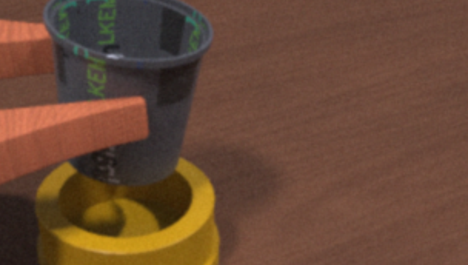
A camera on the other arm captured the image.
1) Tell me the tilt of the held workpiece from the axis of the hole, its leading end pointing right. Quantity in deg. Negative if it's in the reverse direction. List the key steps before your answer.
Leading end at (122,152)
30 mm back along its center line: (127,62)
If it were straight, that would be at (115,61)
The difference has a component of 12.4 px right
At about 3.52 px/mm, that's 12.4 / 3.52 = 3.5 mm
Its tail end leans asin(3.5 / 30) = 7° that way, so its leading end points left
Answer: -7
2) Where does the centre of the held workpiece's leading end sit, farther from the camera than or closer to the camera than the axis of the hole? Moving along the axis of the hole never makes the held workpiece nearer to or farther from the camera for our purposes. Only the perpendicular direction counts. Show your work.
Leading end at (122,152), hole at (125,195)
Gap along the axis ≈ 12.6 mm
Pushed straight in, it lands at (124,185)
Its miss has a component of 10.2 px farther from the camera
Scale that way ≈ 1.81 px/mm
Offset = 10.2 / 1.81 = 5.6 mm
Answer: farther
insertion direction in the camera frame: [-0.04, 0.71, 0.71]
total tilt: 7°
